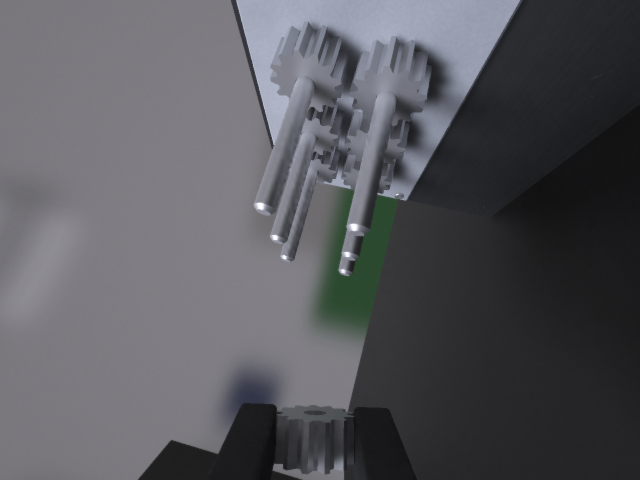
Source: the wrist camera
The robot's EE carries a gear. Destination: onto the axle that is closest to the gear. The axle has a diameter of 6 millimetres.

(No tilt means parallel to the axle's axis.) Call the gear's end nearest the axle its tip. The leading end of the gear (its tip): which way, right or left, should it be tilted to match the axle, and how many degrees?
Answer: Right, 12°
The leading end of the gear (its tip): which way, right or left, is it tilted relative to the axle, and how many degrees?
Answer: Left, 12°
